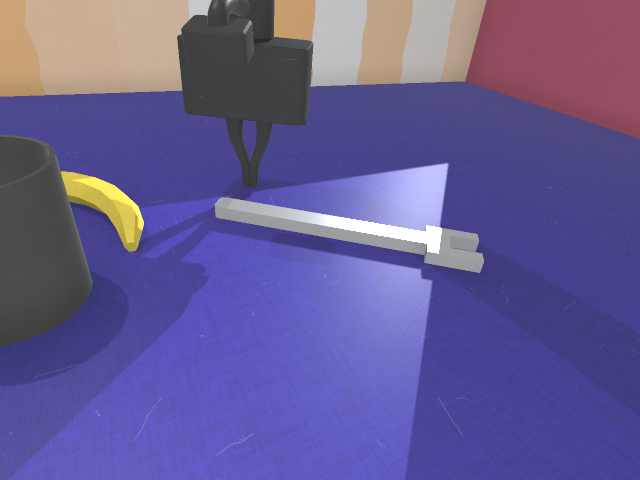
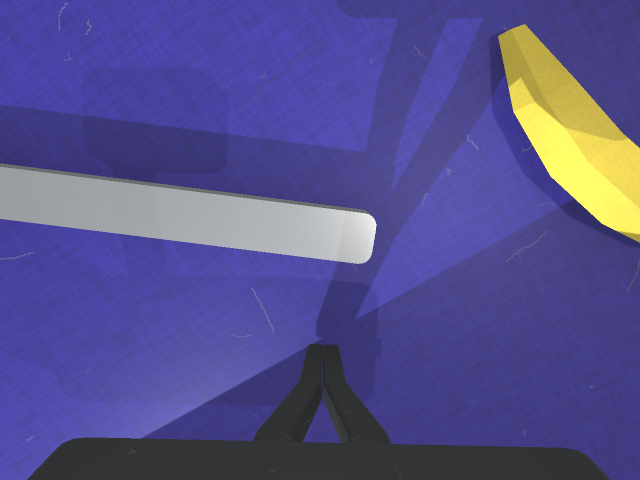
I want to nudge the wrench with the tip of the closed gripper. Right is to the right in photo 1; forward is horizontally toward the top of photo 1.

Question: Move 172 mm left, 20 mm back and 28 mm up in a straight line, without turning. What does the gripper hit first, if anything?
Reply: Nothing
